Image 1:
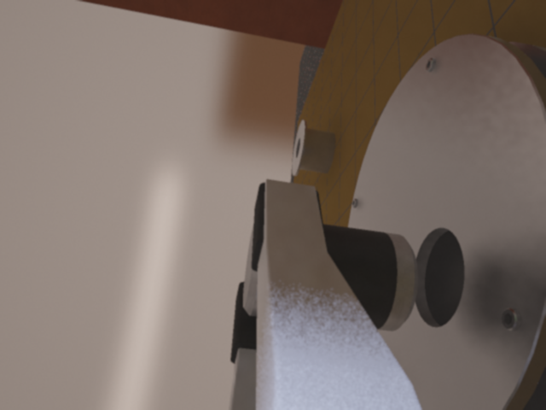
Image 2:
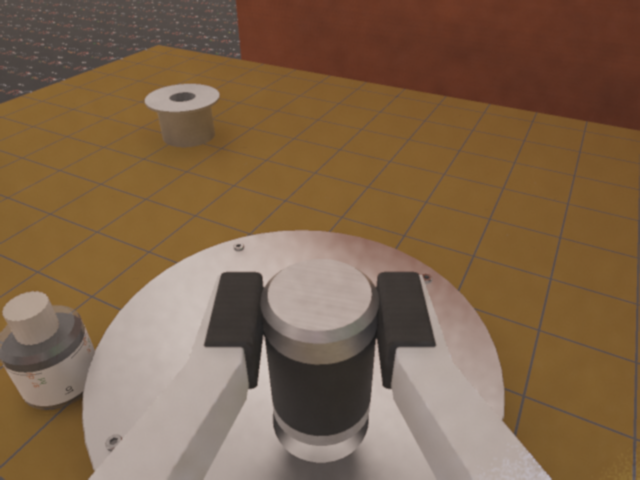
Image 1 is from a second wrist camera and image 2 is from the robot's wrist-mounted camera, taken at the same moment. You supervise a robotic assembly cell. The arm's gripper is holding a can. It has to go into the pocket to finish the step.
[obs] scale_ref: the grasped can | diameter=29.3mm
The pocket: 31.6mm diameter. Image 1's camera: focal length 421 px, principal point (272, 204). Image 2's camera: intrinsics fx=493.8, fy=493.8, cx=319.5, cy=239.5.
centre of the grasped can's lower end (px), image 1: (398, 282)
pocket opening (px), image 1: (435, 276)
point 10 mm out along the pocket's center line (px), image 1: (406, 272)
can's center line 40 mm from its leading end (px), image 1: (270, 266)
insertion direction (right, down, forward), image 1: [0.98, 0.15, 0.11]
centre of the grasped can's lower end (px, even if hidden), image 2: (321, 404)
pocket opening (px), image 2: (320, 415)
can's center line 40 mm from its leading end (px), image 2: (319, 310)
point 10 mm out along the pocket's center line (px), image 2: (320, 397)
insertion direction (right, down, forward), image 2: [0.00, 0.80, 0.61]
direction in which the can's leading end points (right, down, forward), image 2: [0.01, 0.79, 0.61]
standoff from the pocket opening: 0.014 m
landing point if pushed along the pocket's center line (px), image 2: (321, 430)
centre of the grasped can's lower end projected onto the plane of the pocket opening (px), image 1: (441, 288)

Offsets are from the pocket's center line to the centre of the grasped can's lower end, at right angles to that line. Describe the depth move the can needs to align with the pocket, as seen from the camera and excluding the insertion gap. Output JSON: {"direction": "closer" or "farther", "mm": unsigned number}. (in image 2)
{"direction": "farther", "mm": 5}

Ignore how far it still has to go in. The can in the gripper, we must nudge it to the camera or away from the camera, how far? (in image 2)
Away from the camera, 5 mm.
